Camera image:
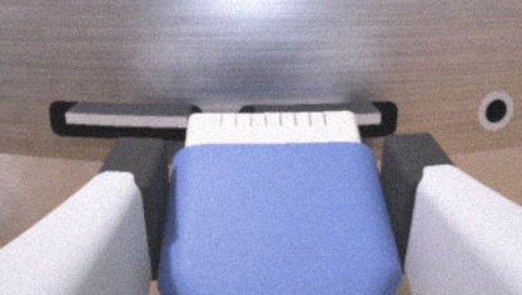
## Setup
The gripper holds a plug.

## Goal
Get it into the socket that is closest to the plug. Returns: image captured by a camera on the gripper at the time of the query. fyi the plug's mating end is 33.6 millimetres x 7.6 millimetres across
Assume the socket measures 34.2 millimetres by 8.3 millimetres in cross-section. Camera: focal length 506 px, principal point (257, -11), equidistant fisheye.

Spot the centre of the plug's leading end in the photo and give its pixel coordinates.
(272, 125)
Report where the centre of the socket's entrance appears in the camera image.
(319, 122)
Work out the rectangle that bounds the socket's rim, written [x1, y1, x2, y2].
[237, 101, 397, 142]
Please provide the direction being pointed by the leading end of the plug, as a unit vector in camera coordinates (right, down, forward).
[-0.02, -0.50, 0.87]
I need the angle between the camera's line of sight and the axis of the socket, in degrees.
20
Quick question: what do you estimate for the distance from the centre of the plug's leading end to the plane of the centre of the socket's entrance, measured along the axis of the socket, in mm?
3.0
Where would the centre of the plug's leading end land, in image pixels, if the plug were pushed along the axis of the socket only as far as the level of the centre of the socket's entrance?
(271, 121)
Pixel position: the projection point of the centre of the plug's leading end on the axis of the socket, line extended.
(321, 126)
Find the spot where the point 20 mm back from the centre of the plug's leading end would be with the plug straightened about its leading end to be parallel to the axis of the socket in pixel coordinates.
(278, 163)
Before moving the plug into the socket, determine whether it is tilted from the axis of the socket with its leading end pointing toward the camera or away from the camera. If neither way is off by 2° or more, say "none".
toward
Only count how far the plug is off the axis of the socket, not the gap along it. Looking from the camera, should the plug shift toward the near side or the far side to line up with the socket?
Far side
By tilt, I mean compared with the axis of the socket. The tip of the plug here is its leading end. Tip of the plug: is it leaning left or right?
Right.
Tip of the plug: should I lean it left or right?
Left.
